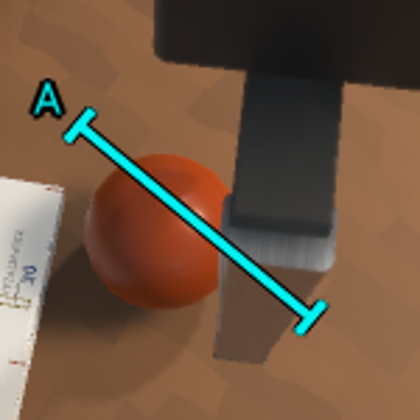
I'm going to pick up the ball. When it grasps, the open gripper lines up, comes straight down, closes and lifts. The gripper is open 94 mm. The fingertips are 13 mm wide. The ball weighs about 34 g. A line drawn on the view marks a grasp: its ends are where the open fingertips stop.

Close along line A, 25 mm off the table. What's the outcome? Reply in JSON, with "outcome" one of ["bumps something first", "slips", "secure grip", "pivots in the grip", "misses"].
{"outcome": "secure grip"}
